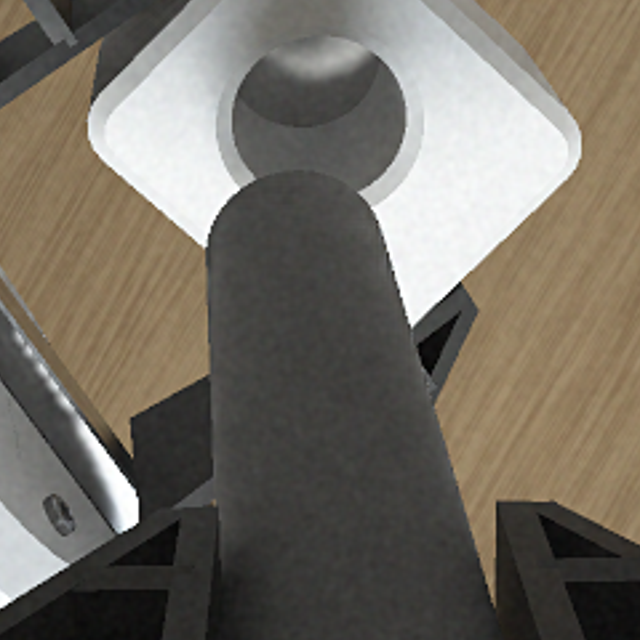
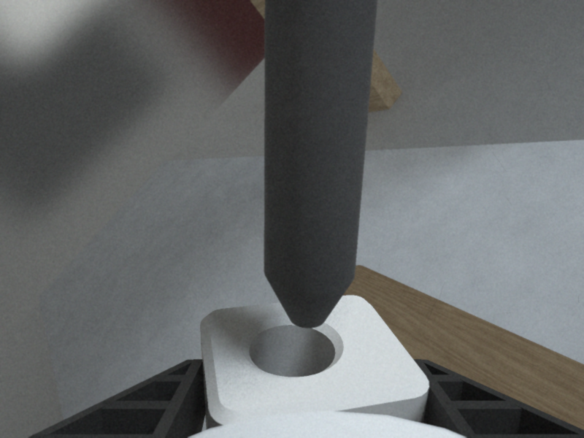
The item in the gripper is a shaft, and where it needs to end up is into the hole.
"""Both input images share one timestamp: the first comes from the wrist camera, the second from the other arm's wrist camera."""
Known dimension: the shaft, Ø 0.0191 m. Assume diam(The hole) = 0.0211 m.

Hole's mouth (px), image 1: [320, 125]
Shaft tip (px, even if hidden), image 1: [288, 213]
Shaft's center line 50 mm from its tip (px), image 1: [325, 440]
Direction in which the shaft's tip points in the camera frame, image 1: [-0.05, -0.25, 0.97]
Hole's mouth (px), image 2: [292, 342]
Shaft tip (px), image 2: [307, 317]
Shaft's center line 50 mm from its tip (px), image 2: [317, 79]
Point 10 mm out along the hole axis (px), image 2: [293, 307]
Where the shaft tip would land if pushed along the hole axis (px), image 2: [305, 362]
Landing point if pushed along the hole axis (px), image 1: [282, 176]
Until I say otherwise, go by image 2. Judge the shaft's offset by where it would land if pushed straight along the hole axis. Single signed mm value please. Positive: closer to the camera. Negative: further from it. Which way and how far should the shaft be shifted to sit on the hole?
-7.1
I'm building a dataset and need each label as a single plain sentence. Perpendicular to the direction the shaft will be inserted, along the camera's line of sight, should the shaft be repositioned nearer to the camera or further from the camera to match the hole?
It should be repositioned further from the camera.
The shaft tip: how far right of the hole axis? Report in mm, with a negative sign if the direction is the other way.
+3.3
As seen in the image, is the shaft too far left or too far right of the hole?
Too far right
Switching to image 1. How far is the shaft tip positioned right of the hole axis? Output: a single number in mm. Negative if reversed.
-5.6
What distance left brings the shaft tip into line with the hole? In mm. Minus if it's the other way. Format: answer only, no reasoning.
-5.6
